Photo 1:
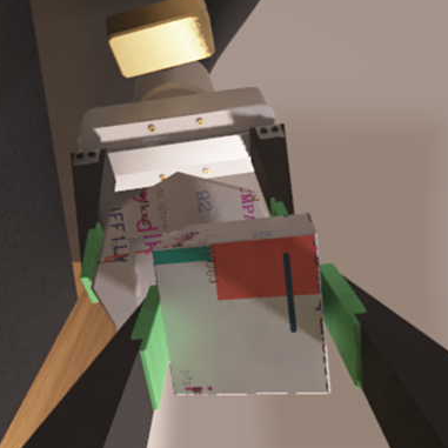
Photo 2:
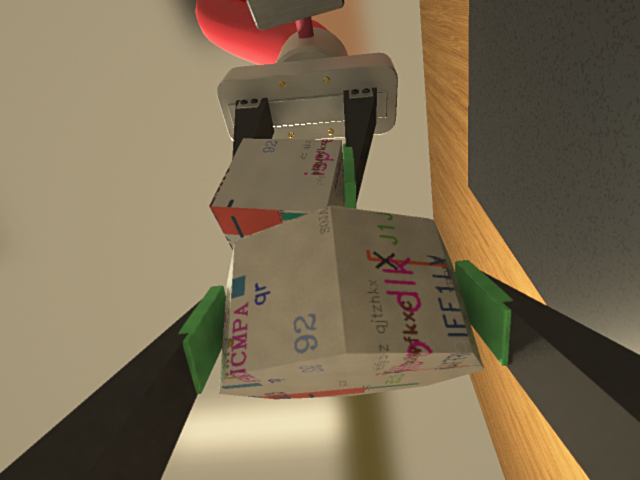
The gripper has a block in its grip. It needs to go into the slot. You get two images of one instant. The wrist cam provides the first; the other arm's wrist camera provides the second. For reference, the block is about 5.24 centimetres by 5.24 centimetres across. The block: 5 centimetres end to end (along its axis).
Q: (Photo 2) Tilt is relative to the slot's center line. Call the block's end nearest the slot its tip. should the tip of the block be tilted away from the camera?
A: yes

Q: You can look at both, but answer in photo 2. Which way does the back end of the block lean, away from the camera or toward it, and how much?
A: Away from the camera, 6 degrees.

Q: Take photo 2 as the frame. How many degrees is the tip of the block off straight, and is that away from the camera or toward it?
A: 6°, toward the camera

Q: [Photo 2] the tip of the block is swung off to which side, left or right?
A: left

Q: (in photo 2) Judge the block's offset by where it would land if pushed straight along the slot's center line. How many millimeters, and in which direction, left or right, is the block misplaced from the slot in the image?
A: 28 mm, left
